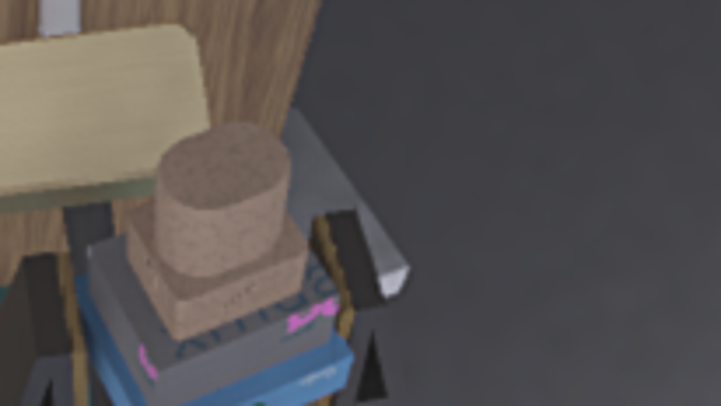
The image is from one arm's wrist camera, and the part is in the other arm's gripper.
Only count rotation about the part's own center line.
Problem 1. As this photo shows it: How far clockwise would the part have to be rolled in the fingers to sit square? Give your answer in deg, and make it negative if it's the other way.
15
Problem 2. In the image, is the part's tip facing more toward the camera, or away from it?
Toward
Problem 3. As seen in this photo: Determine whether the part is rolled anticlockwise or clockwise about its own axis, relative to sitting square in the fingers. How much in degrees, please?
Anticlockwise, 15 degrees
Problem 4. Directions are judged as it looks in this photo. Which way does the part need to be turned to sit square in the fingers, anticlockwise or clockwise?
Clockwise
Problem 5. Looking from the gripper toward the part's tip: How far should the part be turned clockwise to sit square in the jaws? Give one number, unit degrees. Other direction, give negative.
-15
